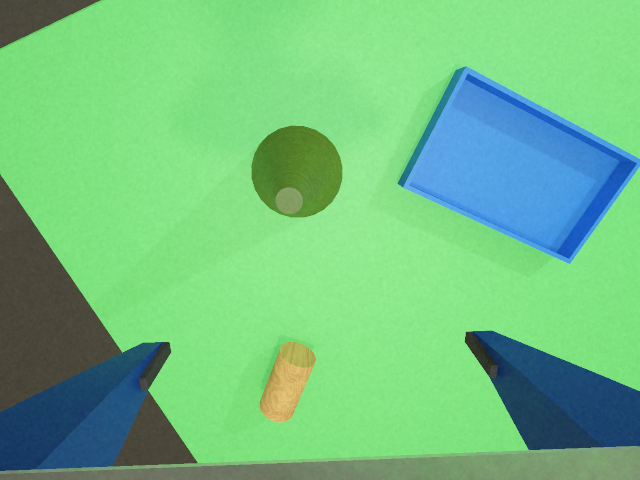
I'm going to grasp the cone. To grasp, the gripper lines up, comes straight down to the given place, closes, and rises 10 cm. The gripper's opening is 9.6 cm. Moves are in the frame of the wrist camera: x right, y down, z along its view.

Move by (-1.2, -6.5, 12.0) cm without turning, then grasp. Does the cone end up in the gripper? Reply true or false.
true

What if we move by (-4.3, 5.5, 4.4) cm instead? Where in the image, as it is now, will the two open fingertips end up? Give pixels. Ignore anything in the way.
(117, 438) and (329, 430)

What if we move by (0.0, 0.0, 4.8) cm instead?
(215, 314) and (421, 307)

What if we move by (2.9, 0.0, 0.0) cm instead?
(259, 346) and (552, 336)

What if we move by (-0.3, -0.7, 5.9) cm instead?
(216, 295) and (409, 289)

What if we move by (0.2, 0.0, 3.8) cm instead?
(212, 319) and (432, 312)

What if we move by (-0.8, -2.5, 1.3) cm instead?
(163, 266) and (427, 258)

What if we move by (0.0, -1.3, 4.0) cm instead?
(210, 288) and (426, 281)

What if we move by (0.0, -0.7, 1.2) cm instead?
(184, 318) and (451, 308)
